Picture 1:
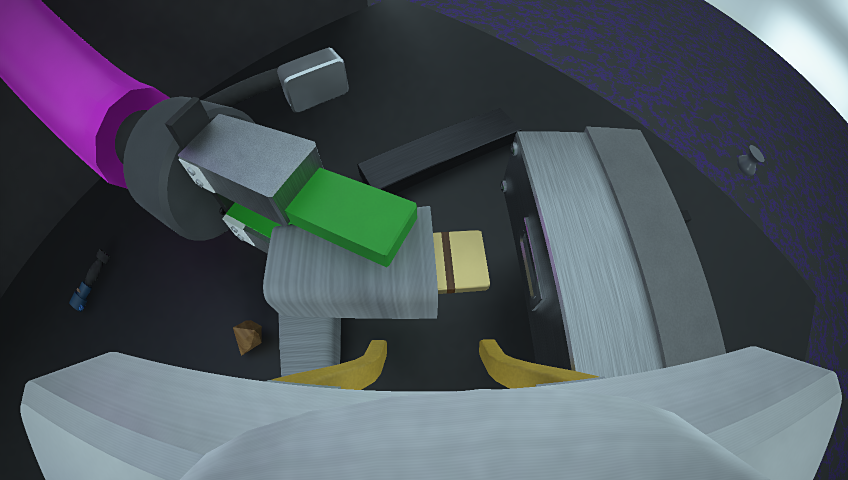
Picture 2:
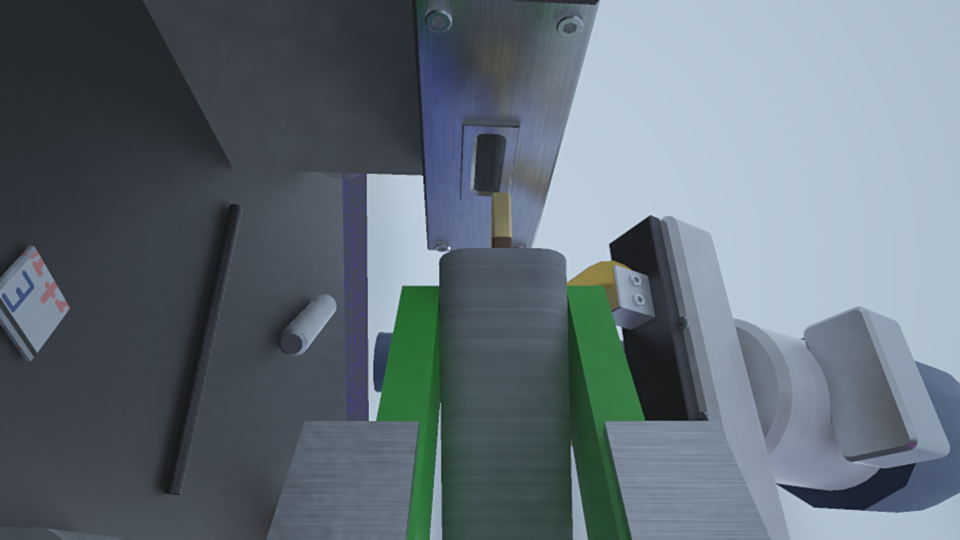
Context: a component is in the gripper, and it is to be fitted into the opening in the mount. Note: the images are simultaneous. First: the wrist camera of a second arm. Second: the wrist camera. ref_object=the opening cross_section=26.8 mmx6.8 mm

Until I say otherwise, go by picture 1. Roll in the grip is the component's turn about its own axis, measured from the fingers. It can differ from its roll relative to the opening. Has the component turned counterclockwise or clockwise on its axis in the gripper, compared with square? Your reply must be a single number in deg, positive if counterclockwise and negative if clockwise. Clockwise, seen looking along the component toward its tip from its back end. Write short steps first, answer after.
Across its tip, its midline runs from [480, 233] to [489, 286]
Square in the fingers, that would run from [480, 233] to [489, 286]
So it's rolled about 0°
Final answer: 0
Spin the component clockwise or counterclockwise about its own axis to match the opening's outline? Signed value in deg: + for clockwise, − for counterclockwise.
+3
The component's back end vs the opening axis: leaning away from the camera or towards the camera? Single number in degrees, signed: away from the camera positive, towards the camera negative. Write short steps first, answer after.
Tip at [484, 259]
50 mm back along its center line: [355, 267]
If it were straight, that would be at [355, 267]
The difference has a component of 0.1 px towards the camera
At about 0.46 px/mm, that's 0.1 / 0.46 = 0.2 mm
Its back end leans asin(0.2 / 50) = 0° that way
Final answer: 0
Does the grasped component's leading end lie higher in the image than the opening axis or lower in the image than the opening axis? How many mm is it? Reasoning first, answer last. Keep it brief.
Tip at [484, 259], opening at [528, 264]
Gap along the axis ≈ 18.0 mm
Pushed straight in, it lands at [528, 255]
Its miss has a component of 8.3 px up in the image
Scale that way ≈ 2.51 px/mm
Offset = 8.3 / 2.51 = 3.3 mm
Final answer: 3.3 mm higher
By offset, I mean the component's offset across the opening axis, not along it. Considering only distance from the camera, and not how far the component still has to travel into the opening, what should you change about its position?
Move it farther from the camera
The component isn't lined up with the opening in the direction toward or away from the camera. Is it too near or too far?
Too near
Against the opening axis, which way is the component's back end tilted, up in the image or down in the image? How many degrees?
0 degrees
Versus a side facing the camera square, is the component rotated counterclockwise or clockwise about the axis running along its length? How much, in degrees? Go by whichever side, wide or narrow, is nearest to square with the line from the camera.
27 degrees counterclockwise
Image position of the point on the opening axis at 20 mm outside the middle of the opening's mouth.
[479, 268]
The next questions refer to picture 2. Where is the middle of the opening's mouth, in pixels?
[487, 167]
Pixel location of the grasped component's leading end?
[499, 217]
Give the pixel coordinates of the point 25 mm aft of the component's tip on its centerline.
[501, 304]
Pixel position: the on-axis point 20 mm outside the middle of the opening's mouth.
[487, 228]
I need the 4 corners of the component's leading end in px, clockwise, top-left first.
[491, 192], [510, 192], [506, 240], [490, 240]
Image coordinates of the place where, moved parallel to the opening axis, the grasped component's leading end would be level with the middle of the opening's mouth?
[498, 162]
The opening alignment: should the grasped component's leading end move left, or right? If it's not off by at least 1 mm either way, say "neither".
left
